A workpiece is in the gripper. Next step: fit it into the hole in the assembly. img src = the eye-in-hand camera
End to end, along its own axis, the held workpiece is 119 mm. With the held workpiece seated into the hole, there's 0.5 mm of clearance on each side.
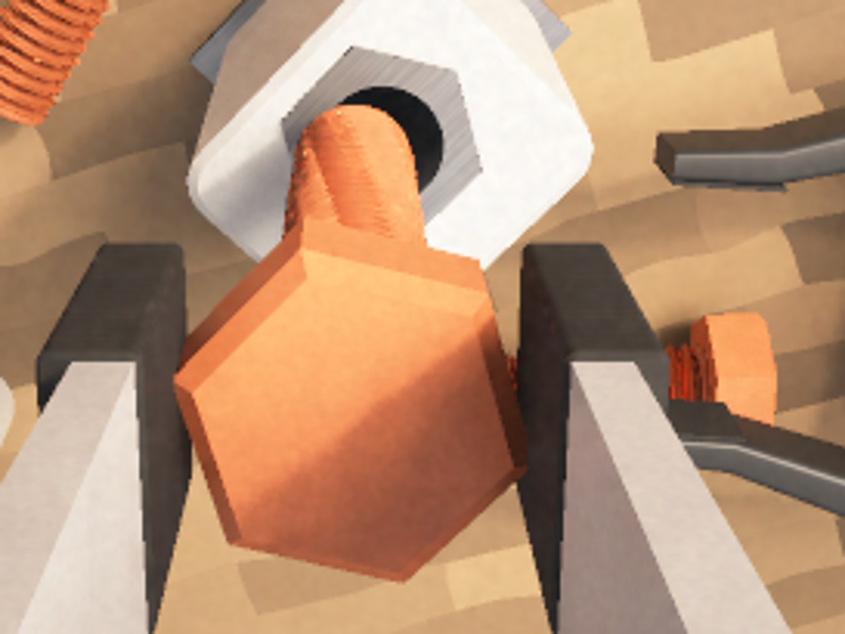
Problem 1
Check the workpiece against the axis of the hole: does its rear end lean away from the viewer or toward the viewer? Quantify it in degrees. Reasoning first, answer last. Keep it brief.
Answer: If it were straight, the workpiece would be seen about 17° from end-on
It's seen about 12° from end-on
Its rear end leans 17 - 12 = 5° toward the viewer, so its tip points away from the viewer
Final answer: toward, 5°

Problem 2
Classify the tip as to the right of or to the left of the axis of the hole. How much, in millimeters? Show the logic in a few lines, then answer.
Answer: Tip at [353, 162], hole at [381, 147]
Gap along the axis ≈ 6.9 mm
Pushed straight in, it lands at [353, 149]
Its miss has a component of 28.3 px to the left
Scale that way ≈ 5.91 px/mm
Offset = 28.3 / 5.91 = 4.8 mm
Final answer: left, 4.8 mm

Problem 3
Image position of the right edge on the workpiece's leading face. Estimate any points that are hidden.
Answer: [408, 160]

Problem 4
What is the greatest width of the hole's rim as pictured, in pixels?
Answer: 124 px

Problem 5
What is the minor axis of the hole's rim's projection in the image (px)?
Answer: 119 px

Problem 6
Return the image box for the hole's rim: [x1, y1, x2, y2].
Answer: [320, 86, 443, 205]

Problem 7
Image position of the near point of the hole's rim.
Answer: [380, 86]

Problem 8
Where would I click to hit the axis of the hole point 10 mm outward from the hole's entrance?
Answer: [383, 165]
